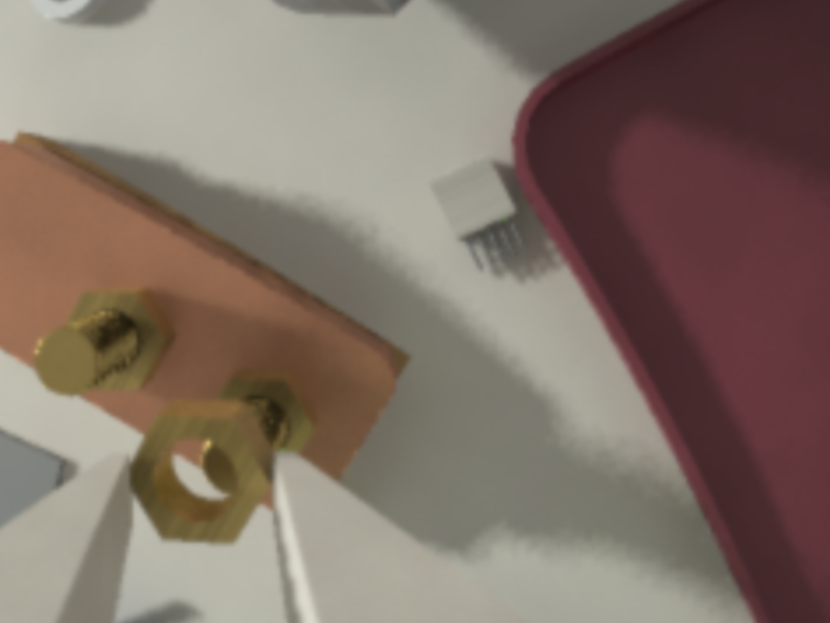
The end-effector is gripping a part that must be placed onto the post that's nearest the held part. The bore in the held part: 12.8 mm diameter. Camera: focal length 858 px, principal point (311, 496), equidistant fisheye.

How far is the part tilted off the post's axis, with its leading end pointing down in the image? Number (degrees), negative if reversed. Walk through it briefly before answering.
Leading end at (211, 460)
10 mm back along its center line: (195, 480)
If it were straight, that would be at (198, 479)
The difference has a component of 1.5 px down in the image
At about 6.6 px/mm, that's 1.5 / 6.6 = 0.2 mm
Its tail end leans asin(0.2 / 10) = 1° that way, so its leading end points up in the image
Answer: -1
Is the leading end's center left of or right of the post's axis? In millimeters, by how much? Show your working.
Leading end at (211, 460), post at (234, 464)
Gap along the axis ≈ 8.1 mm
Pushed straight on, it lands at (221, 446)
Its miss has a component of 12.8 px left
Scale that way ≈ 5.97 px/mm
Offset = 12.8 / 5.97 = 2.1 mm
Answer: 2.1 mm left
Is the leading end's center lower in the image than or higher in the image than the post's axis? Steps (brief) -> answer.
Leading end at (211, 460), post at (234, 464)
Gap along the axis ≈ 8.1 mm
Pushed straight on, it lands at (221, 446)
Its miss has a component of 17.4 px up in the image
Scale that way ≈ 5.84 px/mm
Offset = 17.4 / 5.84 = 3.0 mm
Answer: Higher
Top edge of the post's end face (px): (234, 430)
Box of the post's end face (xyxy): [201, 430, 269, 497]
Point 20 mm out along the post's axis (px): (210, 503)
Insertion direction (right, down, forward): [0.09, -0.32, 0.94]
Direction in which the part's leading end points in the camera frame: [0.13, -0.34, 0.93]
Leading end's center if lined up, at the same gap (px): (225, 478)
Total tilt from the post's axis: 3°
